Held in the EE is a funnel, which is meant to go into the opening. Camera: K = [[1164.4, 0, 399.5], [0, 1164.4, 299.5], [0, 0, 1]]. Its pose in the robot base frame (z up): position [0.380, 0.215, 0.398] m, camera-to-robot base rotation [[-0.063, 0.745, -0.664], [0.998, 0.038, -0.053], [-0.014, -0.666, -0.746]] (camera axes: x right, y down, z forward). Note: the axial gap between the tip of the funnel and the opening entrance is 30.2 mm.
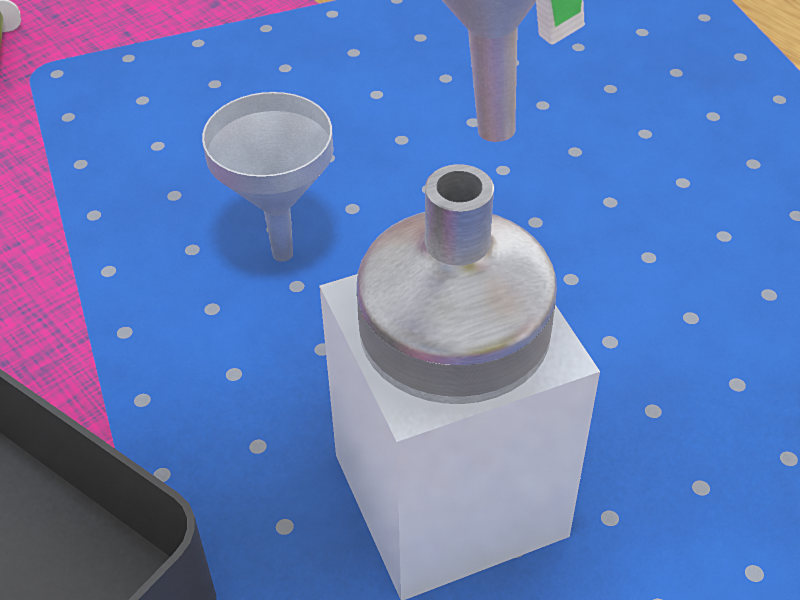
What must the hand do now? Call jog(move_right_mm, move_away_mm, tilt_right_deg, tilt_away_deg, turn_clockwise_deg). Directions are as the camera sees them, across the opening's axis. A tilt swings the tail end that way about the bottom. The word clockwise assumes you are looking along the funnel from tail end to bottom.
jog(-9.6, 10.6, 5, -5, 0)

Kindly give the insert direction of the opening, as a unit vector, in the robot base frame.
[0.00, 0.00, -1.00]

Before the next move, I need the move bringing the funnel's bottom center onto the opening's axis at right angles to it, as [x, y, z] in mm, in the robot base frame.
[-10.7, -9.5, 0.0]

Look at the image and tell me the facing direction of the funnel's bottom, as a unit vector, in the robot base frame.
[0.09, 0.08, -0.99]

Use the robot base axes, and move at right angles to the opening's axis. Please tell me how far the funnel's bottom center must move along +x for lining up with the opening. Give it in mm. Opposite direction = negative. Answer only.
-10.7

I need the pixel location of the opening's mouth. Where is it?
[459, 186]

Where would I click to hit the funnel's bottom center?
[496, 131]

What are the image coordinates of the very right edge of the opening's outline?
[482, 187]

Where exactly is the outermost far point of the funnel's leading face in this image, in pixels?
[497, 120]

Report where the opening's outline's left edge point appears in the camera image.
[436, 185]

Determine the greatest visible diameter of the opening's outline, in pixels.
46 px

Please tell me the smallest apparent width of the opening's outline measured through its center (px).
31 px

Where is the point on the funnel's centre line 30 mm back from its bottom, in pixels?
[492, 30]

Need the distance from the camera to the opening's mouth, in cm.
34.1 cm

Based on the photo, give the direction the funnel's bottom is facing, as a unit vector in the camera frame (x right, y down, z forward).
[0.09, 0.73, 0.67]

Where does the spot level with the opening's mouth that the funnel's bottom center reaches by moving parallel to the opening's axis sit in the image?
[491, 213]

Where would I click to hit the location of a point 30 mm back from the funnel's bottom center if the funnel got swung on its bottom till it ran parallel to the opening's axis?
[502, 36]

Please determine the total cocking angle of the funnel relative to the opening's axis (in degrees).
7°
